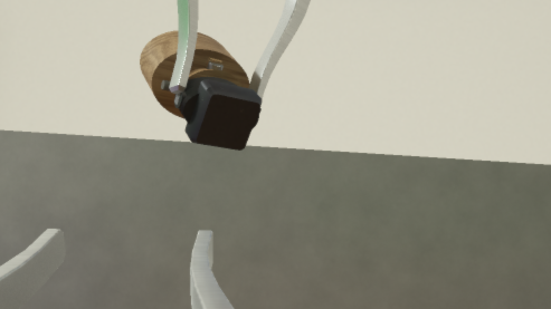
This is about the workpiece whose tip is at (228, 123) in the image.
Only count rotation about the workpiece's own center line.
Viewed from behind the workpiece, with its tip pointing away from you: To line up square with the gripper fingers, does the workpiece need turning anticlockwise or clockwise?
anticlockwise
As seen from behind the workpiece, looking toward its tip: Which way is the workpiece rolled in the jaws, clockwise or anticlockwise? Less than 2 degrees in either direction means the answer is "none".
clockwise
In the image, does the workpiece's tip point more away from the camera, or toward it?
toward
